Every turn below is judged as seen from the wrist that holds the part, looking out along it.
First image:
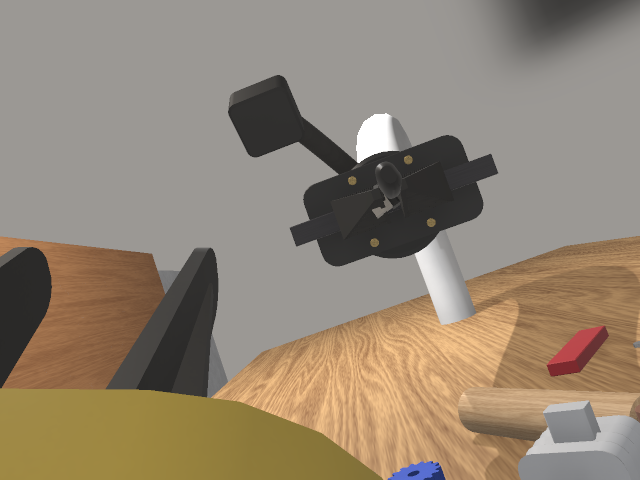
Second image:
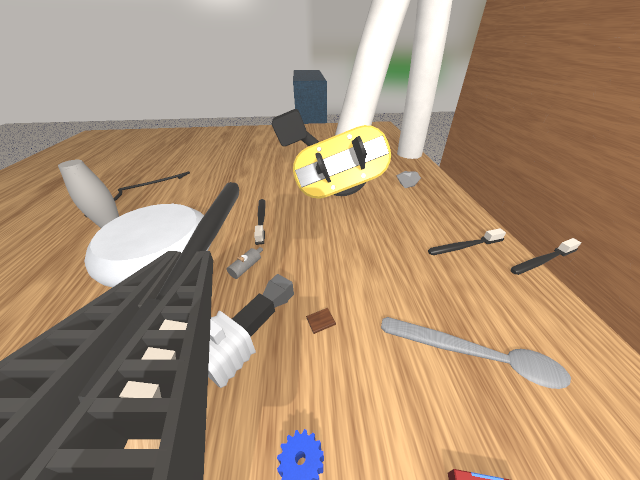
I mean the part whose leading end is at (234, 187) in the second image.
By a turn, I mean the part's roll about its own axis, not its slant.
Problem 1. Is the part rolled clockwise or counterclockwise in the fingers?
clockwise
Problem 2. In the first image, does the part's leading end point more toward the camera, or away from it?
toward
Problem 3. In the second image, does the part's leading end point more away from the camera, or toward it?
away
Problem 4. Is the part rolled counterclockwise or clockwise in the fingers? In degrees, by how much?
17° clockwise
